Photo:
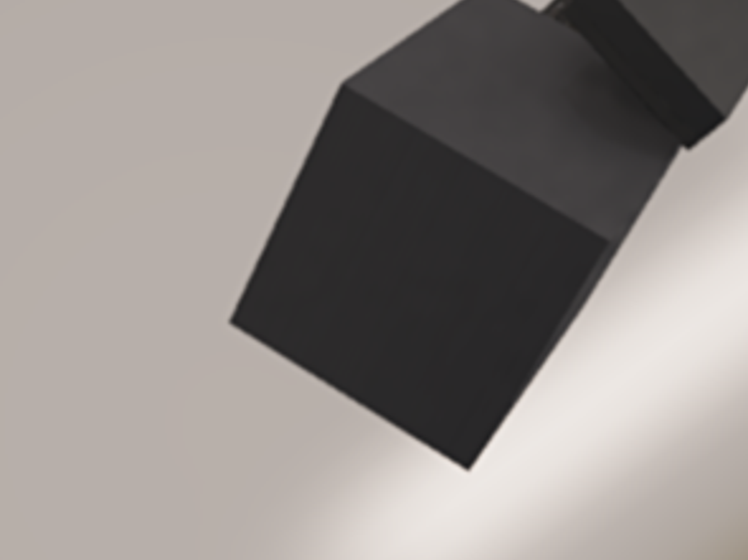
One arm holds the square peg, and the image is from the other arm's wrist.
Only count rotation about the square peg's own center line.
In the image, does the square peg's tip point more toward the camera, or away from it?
toward
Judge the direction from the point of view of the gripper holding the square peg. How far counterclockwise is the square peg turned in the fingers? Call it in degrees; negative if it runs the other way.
-18
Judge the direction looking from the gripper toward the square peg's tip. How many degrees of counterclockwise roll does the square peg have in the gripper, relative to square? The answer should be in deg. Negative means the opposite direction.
-18
